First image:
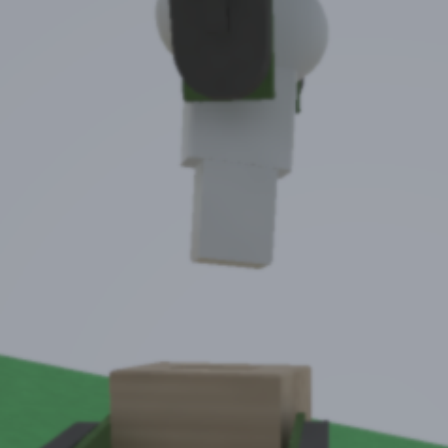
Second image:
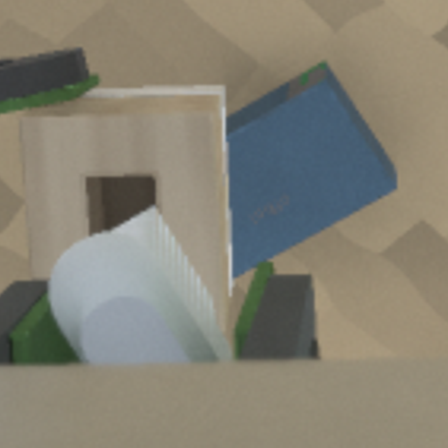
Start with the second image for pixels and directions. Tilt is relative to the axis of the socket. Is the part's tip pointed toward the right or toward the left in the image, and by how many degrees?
Toward the left, 6°
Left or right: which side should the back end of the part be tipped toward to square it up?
Left
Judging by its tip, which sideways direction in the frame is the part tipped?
Left
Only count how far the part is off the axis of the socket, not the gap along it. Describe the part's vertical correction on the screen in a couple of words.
Move it up
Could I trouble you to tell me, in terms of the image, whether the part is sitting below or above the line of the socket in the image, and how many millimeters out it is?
Below, 1.0 mm
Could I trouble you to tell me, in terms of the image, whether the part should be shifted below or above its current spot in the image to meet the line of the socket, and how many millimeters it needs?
Above, 1.0 mm
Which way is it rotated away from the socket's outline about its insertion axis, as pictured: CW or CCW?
CCW
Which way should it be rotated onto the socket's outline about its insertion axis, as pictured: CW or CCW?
CW
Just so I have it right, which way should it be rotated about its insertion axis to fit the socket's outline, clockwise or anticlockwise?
Clockwise
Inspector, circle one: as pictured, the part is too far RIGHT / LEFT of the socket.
Right
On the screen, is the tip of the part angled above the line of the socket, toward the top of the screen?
Yes
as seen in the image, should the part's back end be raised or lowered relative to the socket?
it should be raised.
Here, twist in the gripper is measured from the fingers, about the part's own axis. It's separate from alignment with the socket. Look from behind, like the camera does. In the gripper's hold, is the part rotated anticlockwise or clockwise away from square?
It's rotated anticlockwise by 28 degrees.
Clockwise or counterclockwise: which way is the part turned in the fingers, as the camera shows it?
counterclockwise
